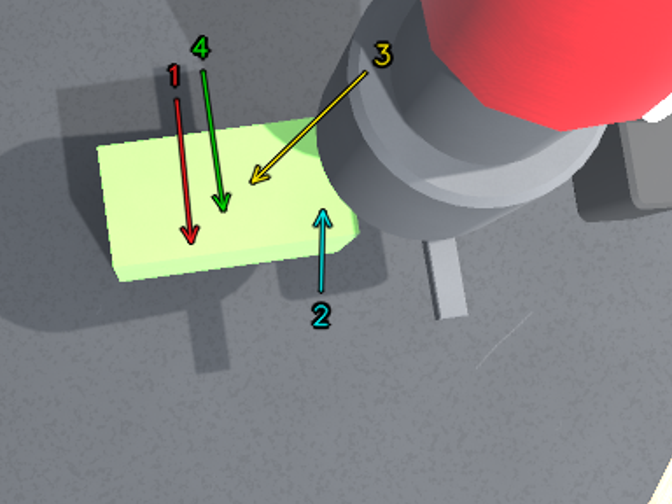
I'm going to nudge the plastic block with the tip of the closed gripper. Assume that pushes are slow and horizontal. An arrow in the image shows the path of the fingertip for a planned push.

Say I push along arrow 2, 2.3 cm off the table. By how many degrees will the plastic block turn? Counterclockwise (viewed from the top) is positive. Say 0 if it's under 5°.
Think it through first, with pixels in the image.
The push goes from (321, 290) to (323, 211).
In the image, it goes mostly up.
The center of mass is at (224, 202).
The push's line passes right of the center of mass.
Pushing up, right of the center of mass, turns it counterclockwise.
Answer: 25
